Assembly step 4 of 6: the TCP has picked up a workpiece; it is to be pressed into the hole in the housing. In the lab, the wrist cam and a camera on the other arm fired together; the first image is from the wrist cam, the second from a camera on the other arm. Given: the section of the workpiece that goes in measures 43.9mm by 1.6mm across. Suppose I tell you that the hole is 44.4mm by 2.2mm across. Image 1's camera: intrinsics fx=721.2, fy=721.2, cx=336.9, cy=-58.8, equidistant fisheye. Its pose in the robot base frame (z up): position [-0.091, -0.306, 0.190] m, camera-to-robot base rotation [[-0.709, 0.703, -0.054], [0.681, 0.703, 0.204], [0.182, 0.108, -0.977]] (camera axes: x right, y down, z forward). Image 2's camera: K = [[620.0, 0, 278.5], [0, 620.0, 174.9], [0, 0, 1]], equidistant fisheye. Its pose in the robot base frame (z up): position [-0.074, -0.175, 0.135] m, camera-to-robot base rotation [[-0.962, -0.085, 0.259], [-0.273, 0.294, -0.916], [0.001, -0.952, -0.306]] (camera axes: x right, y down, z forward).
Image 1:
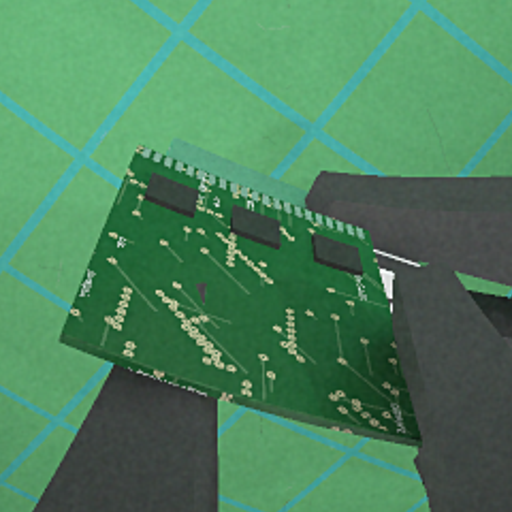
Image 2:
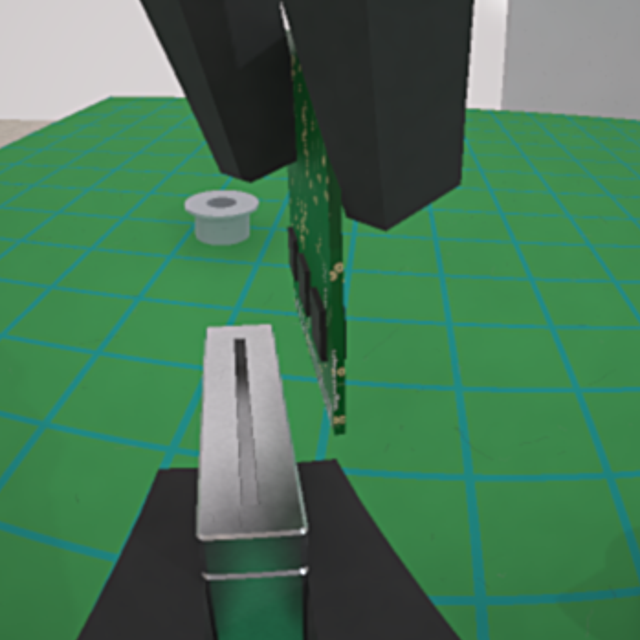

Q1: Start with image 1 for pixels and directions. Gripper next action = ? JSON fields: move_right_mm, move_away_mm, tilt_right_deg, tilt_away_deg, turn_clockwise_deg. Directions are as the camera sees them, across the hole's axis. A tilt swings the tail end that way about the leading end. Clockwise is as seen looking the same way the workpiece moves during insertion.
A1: {"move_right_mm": 5.2, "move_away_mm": 16.2, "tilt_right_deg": 0, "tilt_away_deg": -2, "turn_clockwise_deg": 1}
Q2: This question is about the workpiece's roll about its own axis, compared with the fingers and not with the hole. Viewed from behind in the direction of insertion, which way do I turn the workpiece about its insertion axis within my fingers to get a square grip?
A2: Anticlockwise
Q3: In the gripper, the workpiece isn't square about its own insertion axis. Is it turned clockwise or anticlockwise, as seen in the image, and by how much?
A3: clockwise, 27°
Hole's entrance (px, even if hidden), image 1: (285, 268)
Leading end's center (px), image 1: (254, 194)
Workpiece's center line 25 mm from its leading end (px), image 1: (252, 271)
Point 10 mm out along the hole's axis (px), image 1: (287, 297)
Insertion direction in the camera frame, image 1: [-0.10, -0.09, 0.99]
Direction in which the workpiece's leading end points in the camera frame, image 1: [-0.09, -0.12, 0.99]
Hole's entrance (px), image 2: (243, 405)
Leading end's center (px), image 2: (315, 358)
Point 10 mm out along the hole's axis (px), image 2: (240, 349)
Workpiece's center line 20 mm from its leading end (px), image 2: (311, 247)
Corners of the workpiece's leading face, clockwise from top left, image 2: (294, 304), (302, 303), (345, 433), (333, 435)
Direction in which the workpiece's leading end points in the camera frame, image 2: [0.06, 0.97, 0.24]
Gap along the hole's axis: 1.0 mm
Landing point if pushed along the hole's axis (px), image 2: (315, 363)
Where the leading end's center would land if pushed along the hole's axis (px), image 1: (254, 191)
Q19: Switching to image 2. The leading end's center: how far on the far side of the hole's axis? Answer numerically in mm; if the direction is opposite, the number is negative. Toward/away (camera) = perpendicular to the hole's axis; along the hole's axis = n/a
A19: 12.4
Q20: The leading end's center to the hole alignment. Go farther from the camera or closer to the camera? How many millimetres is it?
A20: 12.4 mm closer
